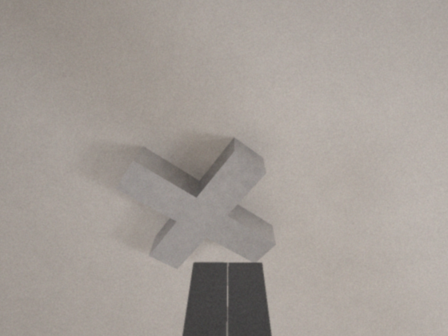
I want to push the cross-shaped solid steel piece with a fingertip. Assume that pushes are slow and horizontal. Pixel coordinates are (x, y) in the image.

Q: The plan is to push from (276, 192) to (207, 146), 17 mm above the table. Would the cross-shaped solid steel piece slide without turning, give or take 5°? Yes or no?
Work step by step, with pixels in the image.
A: In the image, it goes mostly left.
The center of mass is at (203, 209).
The push's line passes above the center of mass.
Pushing left, above the center of mass, turns it counterclockwise.
Answer: No
